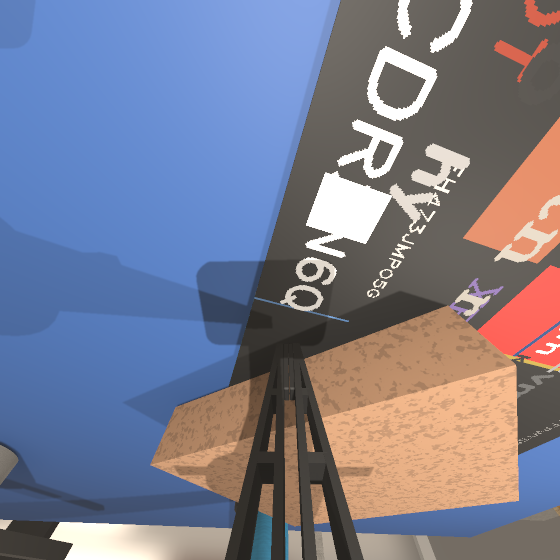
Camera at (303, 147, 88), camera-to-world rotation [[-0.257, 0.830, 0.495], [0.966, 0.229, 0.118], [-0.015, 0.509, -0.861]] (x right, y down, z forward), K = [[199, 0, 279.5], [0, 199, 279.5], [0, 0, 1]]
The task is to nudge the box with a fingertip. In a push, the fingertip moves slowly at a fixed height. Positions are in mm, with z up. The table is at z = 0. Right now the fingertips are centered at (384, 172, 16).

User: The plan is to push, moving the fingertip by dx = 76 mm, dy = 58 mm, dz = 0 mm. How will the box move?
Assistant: It slides along with almost no turn.

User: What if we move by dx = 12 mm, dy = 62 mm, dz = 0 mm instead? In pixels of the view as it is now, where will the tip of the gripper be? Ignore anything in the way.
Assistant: (383, 381)

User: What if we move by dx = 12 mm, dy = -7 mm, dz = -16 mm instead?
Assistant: (271, 338)

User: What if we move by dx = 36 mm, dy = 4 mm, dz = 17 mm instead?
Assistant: (276, 419)
